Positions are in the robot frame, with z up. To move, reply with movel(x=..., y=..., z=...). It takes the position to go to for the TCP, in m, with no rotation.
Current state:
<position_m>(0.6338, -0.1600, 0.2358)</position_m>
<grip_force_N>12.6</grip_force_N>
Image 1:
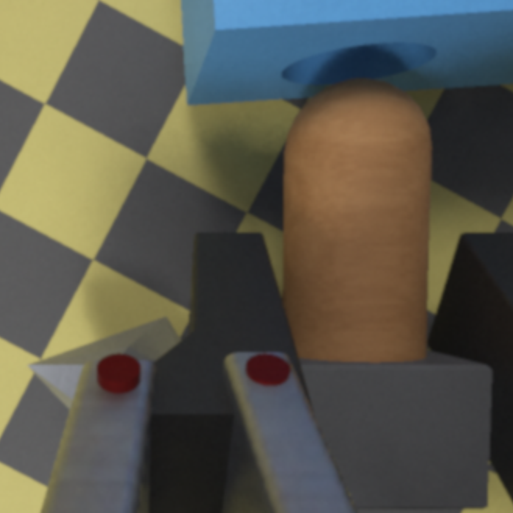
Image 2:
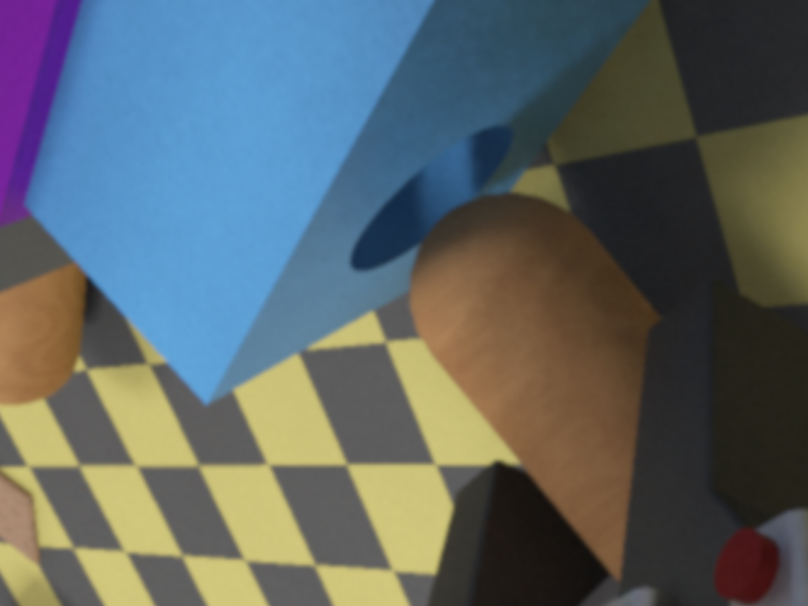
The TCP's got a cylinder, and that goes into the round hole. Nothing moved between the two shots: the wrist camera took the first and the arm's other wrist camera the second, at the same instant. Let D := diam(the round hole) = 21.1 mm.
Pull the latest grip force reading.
12.6 N
